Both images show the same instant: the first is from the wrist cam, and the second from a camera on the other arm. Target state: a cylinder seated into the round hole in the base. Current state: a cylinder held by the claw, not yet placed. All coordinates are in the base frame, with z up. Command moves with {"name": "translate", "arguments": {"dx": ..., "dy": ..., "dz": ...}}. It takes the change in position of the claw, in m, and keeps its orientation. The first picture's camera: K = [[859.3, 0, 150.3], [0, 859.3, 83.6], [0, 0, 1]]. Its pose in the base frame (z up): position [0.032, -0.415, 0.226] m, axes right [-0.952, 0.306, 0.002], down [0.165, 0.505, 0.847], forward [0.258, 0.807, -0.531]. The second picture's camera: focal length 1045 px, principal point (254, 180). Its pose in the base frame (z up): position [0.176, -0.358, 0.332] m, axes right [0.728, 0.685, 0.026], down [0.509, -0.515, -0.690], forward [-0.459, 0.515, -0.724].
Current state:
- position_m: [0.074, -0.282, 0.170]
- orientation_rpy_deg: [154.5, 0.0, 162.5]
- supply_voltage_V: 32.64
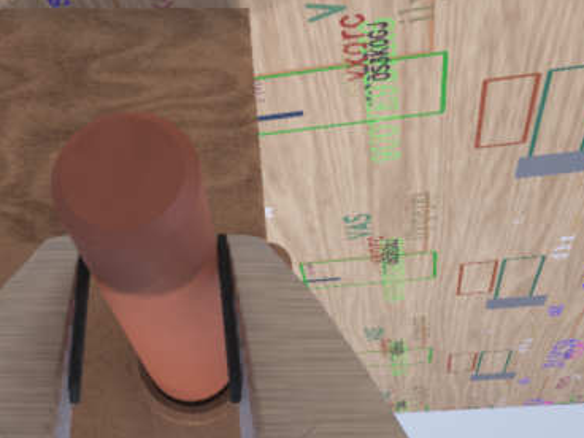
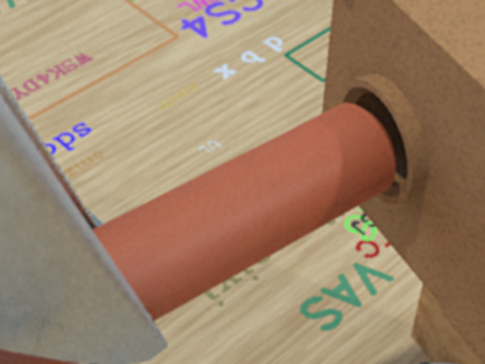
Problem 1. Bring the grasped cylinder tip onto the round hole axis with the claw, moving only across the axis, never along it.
{"name": "translate", "arguments": {"dx": 0.000, "dy": 0.000, "dz": 0.000}}
